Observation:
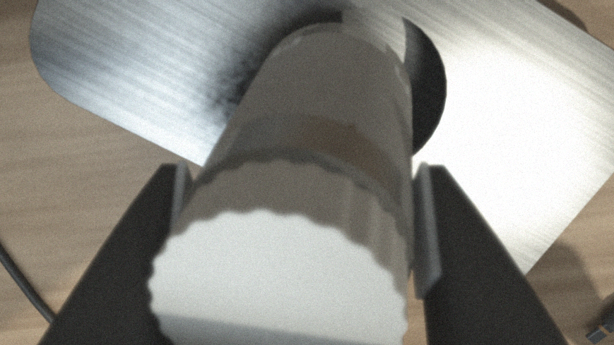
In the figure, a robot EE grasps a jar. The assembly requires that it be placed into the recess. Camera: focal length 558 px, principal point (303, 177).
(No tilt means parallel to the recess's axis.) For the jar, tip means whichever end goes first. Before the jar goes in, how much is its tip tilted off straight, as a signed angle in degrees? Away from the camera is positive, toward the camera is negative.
-5°

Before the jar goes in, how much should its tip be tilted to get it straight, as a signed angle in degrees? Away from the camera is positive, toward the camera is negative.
+5°

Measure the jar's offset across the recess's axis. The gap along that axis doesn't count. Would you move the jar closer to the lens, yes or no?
No

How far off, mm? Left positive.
6.3 mm

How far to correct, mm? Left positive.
-6.3 mm

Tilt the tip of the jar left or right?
Left

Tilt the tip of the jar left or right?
Left
